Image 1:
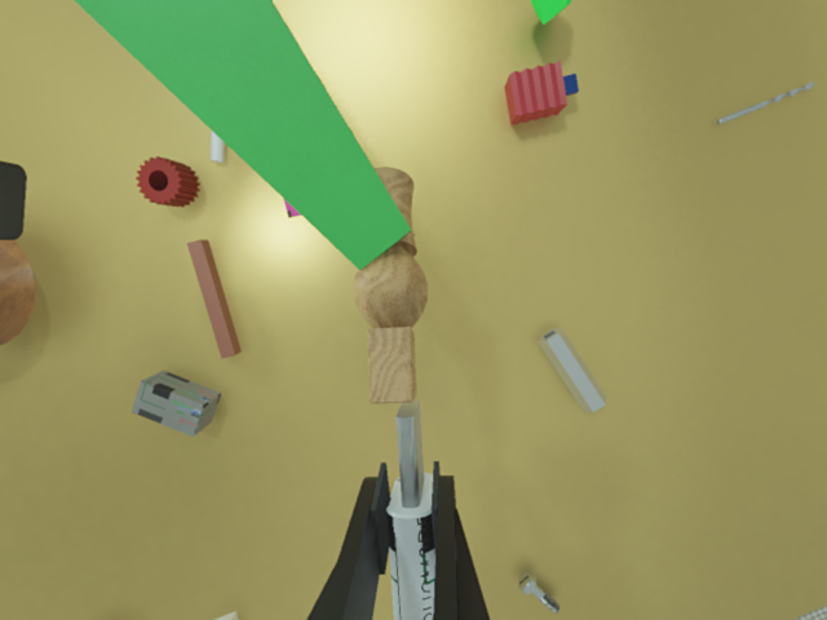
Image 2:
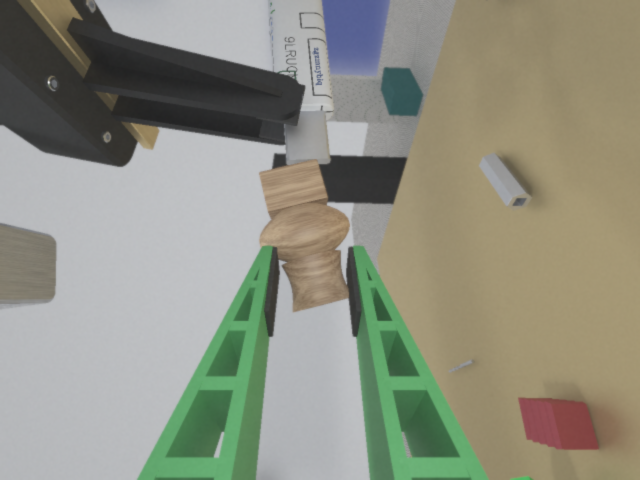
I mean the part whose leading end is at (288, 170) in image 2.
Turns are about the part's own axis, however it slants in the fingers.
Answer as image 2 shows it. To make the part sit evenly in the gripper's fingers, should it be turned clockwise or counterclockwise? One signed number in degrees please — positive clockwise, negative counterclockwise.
0
